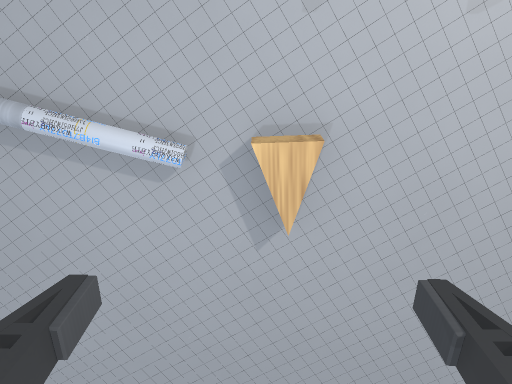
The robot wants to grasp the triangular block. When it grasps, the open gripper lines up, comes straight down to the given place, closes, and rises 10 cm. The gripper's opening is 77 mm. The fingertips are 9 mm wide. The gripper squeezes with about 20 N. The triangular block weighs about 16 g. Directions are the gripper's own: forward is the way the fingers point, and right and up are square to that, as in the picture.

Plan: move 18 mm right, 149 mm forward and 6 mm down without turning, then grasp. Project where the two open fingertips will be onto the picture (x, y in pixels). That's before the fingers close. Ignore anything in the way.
(226, 152) and (347, 153)

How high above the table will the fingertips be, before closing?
14 mm

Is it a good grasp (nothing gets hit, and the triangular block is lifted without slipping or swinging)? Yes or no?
Yes

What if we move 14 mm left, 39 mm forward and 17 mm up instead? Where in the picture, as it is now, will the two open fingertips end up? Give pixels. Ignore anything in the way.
(100, 171) and (334, 173)

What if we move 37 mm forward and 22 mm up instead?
(138, 158) and (379, 161)

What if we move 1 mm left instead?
(98, 289) and (412, 293)
